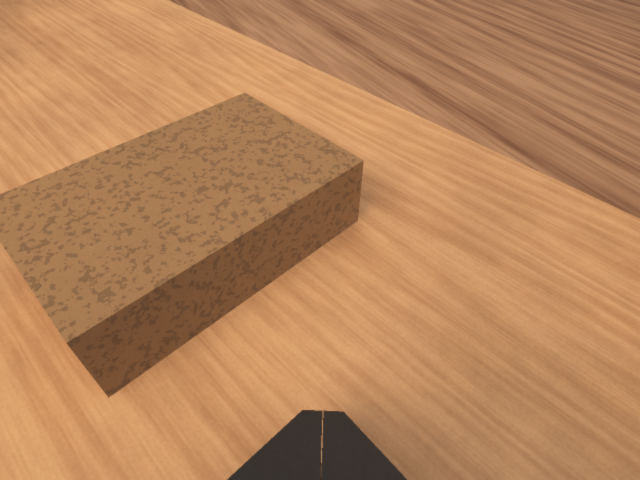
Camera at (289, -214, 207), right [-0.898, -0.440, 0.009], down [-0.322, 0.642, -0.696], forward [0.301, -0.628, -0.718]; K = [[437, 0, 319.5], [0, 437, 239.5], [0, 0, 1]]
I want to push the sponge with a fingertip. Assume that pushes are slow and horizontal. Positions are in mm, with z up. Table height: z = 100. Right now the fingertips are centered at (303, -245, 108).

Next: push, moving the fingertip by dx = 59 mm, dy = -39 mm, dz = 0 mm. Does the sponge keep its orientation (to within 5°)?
Yes
